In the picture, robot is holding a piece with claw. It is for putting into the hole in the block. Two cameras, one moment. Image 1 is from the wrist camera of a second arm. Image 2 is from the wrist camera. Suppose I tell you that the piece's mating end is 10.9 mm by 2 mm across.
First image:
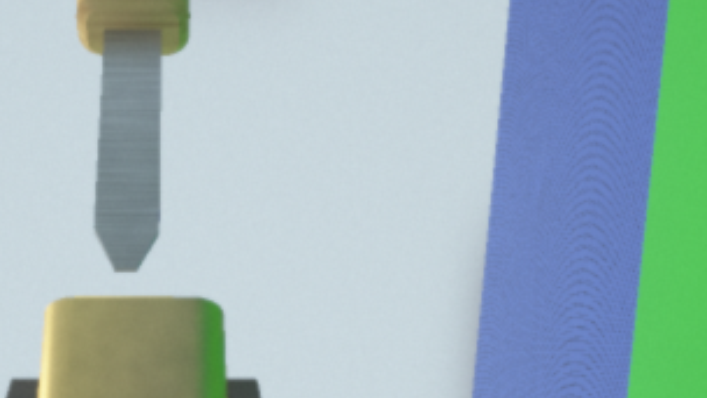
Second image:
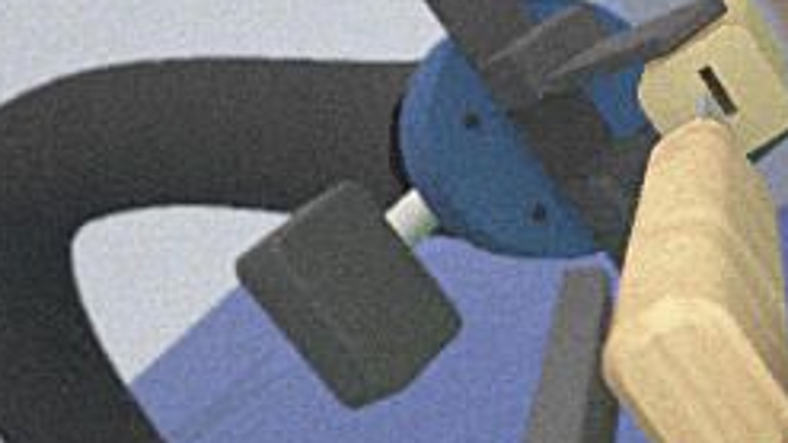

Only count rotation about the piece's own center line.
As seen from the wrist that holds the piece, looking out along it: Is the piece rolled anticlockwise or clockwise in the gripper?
anticlockwise
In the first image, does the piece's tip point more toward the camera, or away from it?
toward
